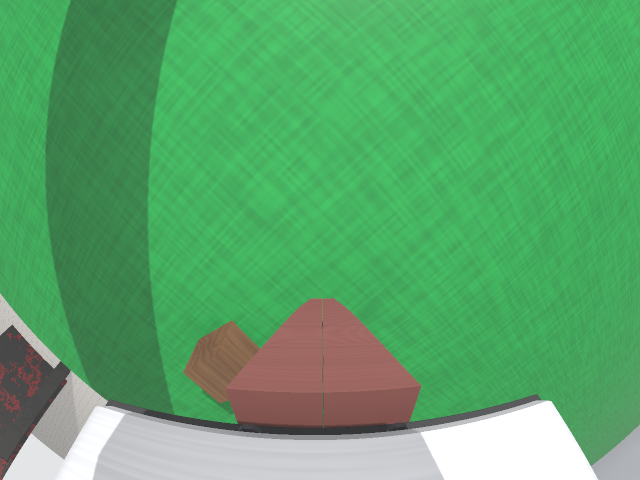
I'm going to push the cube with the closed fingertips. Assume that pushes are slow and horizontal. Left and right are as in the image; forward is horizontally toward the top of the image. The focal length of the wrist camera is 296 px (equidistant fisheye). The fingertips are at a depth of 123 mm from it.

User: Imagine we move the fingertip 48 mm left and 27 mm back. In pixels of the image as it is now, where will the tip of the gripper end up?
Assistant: (224, 352)

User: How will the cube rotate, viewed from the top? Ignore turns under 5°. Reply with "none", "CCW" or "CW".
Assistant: CCW
